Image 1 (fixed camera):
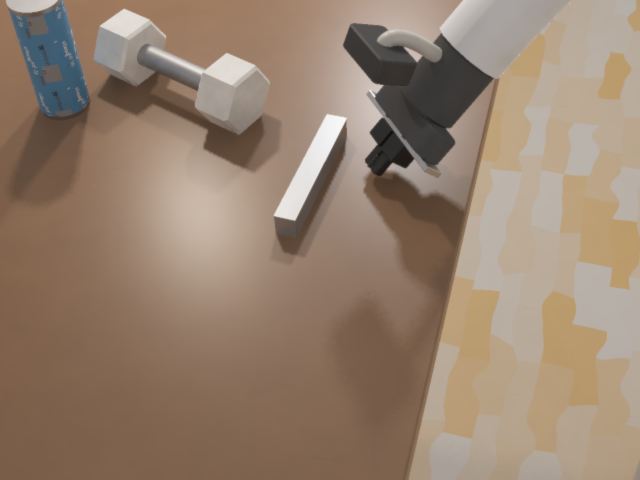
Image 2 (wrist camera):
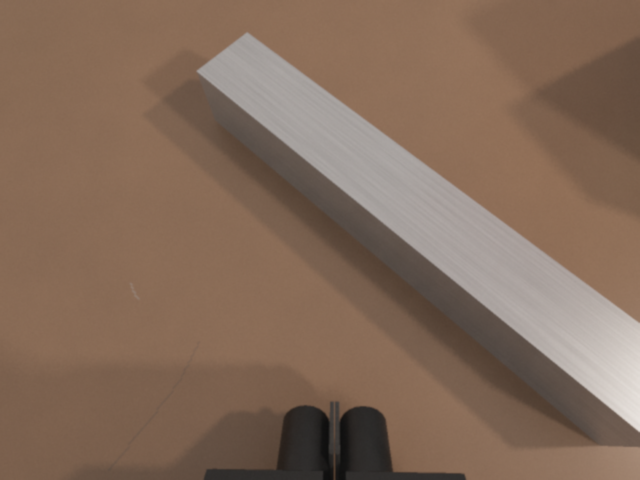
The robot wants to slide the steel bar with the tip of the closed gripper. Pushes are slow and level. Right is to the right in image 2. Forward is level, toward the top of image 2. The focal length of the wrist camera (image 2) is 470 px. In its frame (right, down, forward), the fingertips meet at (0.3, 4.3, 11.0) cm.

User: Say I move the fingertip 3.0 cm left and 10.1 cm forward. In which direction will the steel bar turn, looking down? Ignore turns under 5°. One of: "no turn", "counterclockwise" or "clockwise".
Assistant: clockwise

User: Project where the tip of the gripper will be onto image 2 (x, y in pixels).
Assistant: (236, 86)

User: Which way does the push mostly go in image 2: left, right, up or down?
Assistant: up
